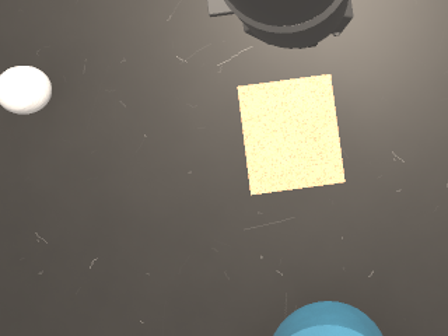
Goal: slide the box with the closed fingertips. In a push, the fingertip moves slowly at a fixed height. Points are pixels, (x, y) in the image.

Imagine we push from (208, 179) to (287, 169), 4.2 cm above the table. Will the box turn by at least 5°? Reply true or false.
true
